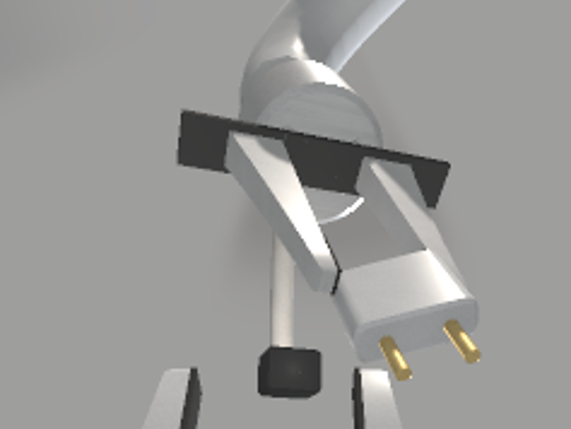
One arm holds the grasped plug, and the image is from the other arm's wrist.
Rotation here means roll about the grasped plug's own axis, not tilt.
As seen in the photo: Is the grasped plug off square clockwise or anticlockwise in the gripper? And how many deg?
23 deg anticlockwise

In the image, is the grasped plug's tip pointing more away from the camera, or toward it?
toward
